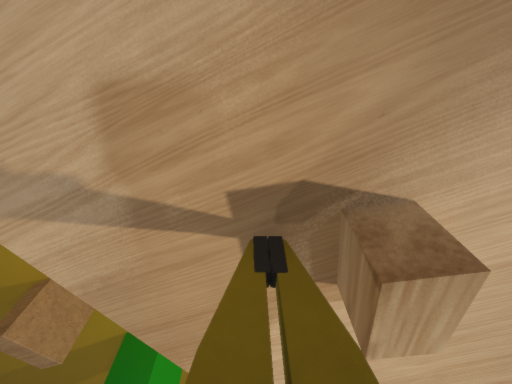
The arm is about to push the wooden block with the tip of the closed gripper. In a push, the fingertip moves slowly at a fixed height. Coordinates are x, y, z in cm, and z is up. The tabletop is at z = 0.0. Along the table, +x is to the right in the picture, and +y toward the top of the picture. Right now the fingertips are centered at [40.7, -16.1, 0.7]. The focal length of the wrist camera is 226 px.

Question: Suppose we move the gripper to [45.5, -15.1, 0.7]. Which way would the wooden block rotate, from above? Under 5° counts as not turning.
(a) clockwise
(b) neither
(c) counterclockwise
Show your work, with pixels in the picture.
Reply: The push goes from [267, 243] to [367, 227].
In the picture, it goes mostly right.
The center of mass is at [389, 279]. Projected to the push's height, it's at [376, 258].
The push's line passes above the center of mass.
Pushing right, above the center of mass, turns it clockwise.
Answer: a
